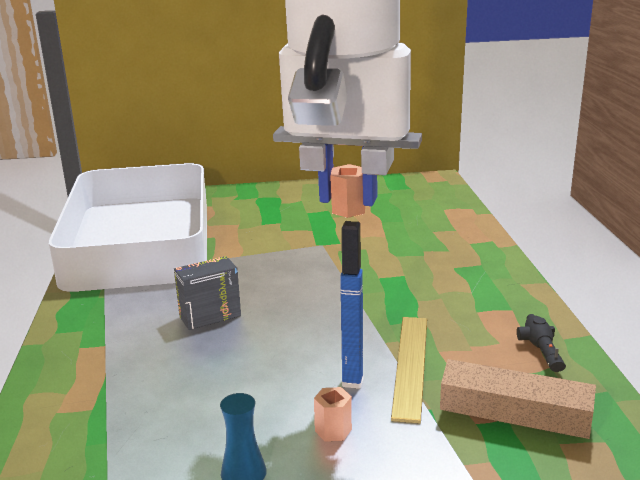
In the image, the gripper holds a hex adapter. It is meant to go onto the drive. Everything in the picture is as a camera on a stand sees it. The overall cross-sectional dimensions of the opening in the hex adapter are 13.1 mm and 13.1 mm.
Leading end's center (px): (349, 209)
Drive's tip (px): (351, 223)
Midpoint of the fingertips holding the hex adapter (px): (348, 200)
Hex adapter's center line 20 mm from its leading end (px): (348, 185)
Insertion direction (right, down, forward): [0.03, 0.91, 0.42]
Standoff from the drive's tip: 10 mm
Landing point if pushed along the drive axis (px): (349, 222)

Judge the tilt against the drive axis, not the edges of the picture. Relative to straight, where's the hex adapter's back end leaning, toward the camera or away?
It's leaning toward the camera.

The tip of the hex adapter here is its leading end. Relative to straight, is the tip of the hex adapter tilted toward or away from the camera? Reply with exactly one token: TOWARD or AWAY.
AWAY

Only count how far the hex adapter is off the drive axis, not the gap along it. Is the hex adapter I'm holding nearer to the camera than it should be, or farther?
It's farther than it should be.

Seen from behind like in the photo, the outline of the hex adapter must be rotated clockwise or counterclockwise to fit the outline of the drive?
clockwise

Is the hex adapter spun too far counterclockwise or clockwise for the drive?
Counterclockwise

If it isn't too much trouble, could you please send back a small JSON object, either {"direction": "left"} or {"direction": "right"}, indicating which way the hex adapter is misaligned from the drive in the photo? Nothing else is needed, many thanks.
{"direction": "left"}

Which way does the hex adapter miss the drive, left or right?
left

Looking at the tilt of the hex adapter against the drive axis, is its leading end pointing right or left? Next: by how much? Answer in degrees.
Right, 1 degree
